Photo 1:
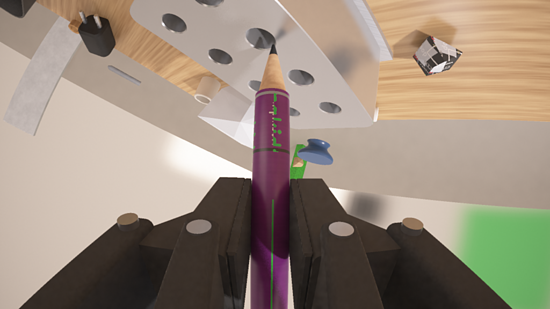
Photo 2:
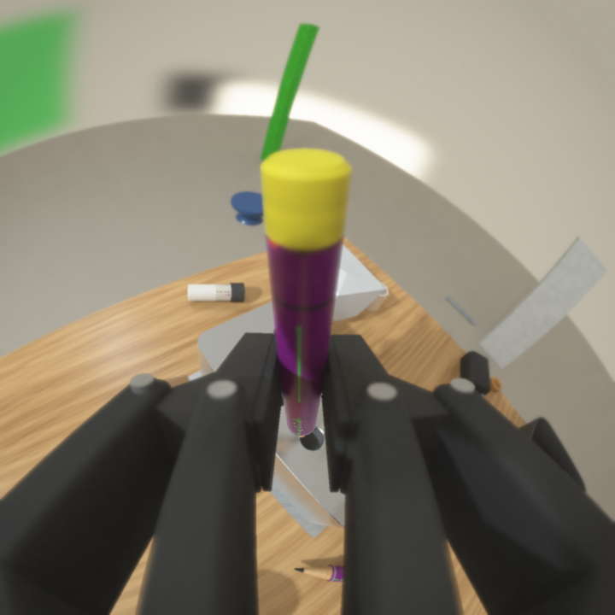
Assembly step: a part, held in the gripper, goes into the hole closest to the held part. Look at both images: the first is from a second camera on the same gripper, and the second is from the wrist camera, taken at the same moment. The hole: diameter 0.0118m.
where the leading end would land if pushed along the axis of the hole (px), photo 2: (300, 437)
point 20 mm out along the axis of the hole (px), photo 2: (327, 426)
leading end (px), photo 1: (273, 45)
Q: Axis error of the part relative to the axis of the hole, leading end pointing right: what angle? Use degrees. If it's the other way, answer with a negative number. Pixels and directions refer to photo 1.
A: -15
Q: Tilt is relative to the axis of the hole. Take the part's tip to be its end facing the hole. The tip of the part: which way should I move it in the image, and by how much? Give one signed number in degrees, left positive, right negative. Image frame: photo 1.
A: -15°
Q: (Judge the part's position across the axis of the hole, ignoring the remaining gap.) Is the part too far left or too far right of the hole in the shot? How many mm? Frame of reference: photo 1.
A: Right, 5 mm
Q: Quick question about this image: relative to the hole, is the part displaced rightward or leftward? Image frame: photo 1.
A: It's displaced rightward.
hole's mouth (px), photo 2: (312, 438)
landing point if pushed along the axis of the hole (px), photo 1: (274, 42)
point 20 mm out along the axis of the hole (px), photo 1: (241, 82)
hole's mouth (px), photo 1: (260, 39)
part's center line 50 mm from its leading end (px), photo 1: (270, 182)
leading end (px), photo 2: (301, 436)
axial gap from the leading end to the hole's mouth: 1 mm
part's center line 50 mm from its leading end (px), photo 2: (301, 391)
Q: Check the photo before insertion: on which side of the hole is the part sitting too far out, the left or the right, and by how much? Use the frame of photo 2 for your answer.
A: The left, 6 mm
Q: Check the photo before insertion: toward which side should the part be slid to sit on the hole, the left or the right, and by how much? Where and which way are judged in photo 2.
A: The right, 6 mm
